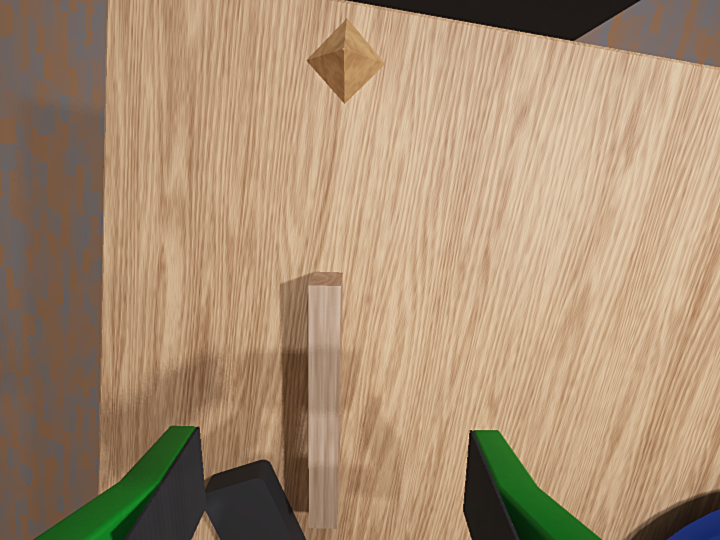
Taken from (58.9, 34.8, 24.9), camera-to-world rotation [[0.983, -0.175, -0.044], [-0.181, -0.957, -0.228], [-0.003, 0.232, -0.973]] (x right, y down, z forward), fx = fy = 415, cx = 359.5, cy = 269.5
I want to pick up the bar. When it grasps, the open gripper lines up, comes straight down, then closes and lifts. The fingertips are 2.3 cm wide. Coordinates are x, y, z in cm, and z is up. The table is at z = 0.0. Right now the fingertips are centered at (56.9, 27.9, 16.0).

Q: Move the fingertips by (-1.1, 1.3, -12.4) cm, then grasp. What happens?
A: The fingers miss it, and close on air.

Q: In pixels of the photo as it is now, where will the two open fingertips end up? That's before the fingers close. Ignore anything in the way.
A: (263, 288) and (385, 289)

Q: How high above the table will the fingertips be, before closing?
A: 3.6 cm
